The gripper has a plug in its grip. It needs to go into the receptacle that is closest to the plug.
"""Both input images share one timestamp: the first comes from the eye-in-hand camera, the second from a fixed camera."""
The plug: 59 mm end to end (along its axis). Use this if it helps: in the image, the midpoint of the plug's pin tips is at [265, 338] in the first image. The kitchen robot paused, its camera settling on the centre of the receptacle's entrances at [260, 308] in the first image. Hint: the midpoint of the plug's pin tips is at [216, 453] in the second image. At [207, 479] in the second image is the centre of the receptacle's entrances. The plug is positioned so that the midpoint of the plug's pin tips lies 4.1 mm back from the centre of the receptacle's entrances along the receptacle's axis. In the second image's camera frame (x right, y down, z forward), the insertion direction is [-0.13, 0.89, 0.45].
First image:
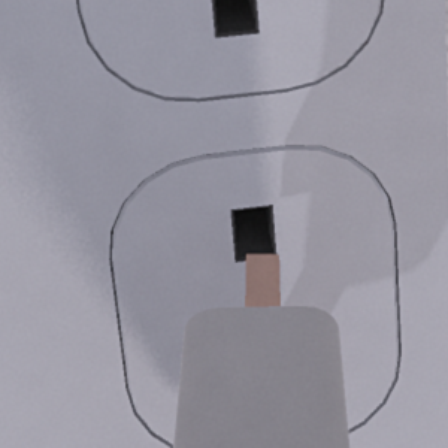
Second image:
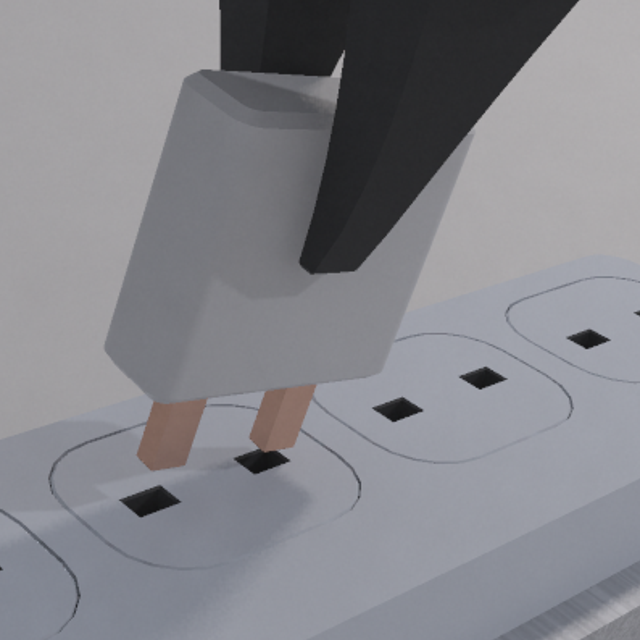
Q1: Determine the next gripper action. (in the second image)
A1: Swing the plug's tail end 11° to the left, pivoting on its tip. Twist it 2° anticlockwise, as seen from its tail end. Move the plug 0.9 mm to the left and 1.1 mm nearer to the camera. Then guide it straight in.
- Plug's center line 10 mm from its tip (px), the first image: [265, 406]
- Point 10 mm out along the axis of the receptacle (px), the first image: [267, 361]
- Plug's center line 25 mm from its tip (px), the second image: [265, 312]
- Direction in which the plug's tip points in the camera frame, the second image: [-0.31, 0.86, 0.41]
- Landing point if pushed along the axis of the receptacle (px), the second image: [214, 476]
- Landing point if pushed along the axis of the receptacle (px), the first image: [262, 317]
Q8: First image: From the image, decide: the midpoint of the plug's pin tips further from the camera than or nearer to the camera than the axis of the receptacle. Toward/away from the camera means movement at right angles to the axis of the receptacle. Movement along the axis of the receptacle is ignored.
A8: Further
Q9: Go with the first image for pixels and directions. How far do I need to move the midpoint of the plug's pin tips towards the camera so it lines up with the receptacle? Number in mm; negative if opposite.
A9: +1.4
